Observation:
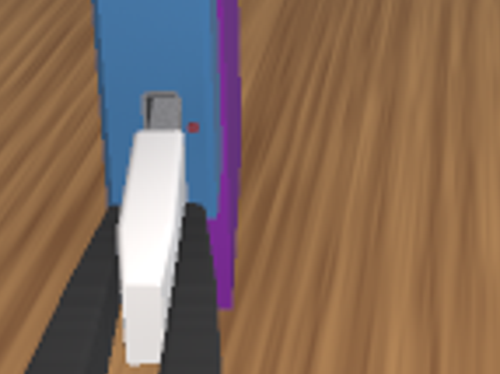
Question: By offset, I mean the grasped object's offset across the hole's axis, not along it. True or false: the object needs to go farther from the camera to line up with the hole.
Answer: True

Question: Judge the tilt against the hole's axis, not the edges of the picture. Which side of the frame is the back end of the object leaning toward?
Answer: Right

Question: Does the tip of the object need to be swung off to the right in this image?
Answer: Yes.

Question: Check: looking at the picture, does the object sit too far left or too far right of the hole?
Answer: Too far right

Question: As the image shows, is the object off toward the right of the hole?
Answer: Yes

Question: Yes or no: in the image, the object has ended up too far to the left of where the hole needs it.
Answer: No
